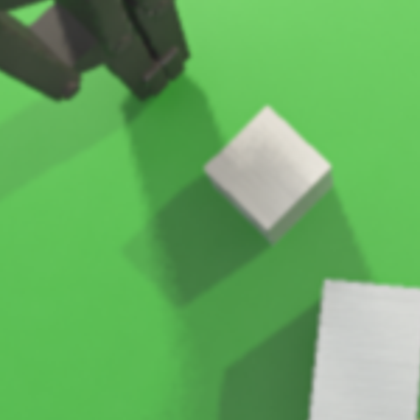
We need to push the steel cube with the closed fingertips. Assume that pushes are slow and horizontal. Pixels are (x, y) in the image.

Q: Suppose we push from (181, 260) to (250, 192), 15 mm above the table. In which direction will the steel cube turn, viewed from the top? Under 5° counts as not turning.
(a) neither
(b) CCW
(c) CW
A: a
